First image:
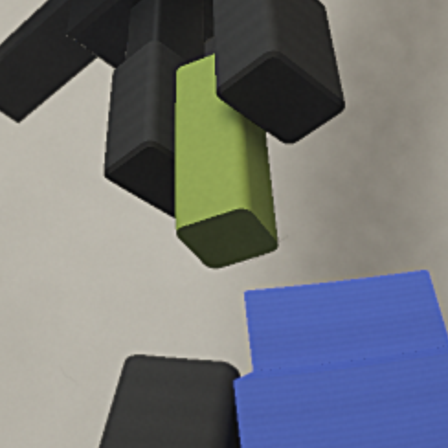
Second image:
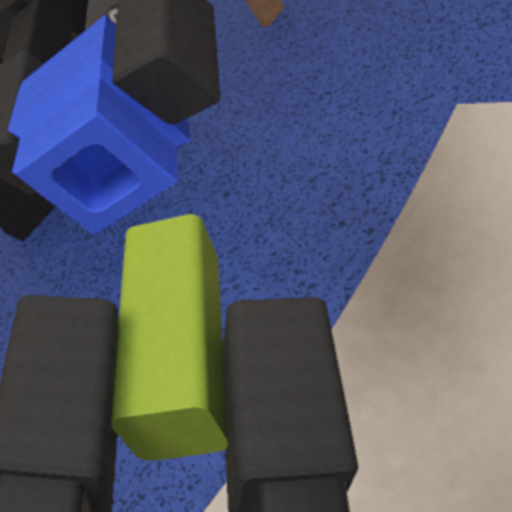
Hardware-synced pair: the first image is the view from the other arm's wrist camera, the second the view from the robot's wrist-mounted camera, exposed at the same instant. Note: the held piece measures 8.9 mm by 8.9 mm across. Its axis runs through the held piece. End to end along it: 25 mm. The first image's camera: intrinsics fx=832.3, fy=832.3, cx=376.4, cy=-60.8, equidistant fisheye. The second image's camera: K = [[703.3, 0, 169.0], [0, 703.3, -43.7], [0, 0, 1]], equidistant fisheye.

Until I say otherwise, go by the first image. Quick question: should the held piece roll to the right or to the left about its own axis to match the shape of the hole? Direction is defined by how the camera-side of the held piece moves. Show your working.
Across its tip, its midline runs from (191, 251) to (265, 227)
Matched to the hole, that would run from (186, 242) to (269, 237)
So it's rolled about 23° to the left
Answer: Right
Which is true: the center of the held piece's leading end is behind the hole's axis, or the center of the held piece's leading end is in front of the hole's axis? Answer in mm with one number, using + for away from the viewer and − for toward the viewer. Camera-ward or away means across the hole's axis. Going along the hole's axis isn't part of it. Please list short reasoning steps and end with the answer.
The first image: tip at (227, 240), hole at (335, 326)
The second image: tip at (172, 247), hole at (94, 179)
Let g be the gap along the axis, d the offset away from the first image's camera, and s the offset to the right in the first image
s ≈ -9.2 mm
In the first image it looks 11.0 mm out along the axis: 0.85 g - 0.52 d - 0.04 s = 11.0
In the second image it looks 7.1 mm out along the axis: 0.66 g + 0.53 d + 0.54 s = 7.1
Solving: g = 15.0 mm, d = 4.1 mm
Answer: 4.1
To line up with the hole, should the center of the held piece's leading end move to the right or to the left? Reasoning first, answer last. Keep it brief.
Tip at (227, 240), hole at (335, 326)
Gap along the axis ≈ 15.1 mm
Pushed straight in, it lands at (240, 360)
Its miss has a component of 99.5 px to the left
Scale that way ≈ 10.77 px/mm
Offset = 99.5 / 10.77 = 9.2 mm
Answer: Right
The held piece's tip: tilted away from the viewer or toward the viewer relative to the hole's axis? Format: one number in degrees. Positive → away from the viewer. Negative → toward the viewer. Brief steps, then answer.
Tip at (227, 240)
20 mm back along its center line: (220, 108)
If it were straight, that would be at (217, 113)
The difference has a component of 4.1 px toward the viewer
At about 5.91 px/mm, that's 4.1 / 5.91 = 0.7 mm
Its rear end leans asin(0.7 / 20) = 2° that way, so its tip points away from the viewer
Answer: 2
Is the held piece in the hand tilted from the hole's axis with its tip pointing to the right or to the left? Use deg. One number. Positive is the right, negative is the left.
-1
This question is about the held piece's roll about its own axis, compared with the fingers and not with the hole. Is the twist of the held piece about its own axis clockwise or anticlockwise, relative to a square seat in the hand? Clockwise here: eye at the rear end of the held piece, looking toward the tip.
Anticlockwise
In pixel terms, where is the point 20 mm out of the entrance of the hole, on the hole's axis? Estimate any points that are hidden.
(305, 171)
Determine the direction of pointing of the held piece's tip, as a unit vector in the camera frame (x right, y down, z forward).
[0.17, 0.55, -0.82]
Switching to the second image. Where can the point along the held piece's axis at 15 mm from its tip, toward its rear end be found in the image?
(171, 351)
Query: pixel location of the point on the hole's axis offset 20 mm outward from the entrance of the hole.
(85, 293)
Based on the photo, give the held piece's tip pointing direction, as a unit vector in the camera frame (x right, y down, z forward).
[0.01, -0.37, 0.93]
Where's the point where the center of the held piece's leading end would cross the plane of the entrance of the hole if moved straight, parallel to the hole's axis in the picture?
(168, 165)
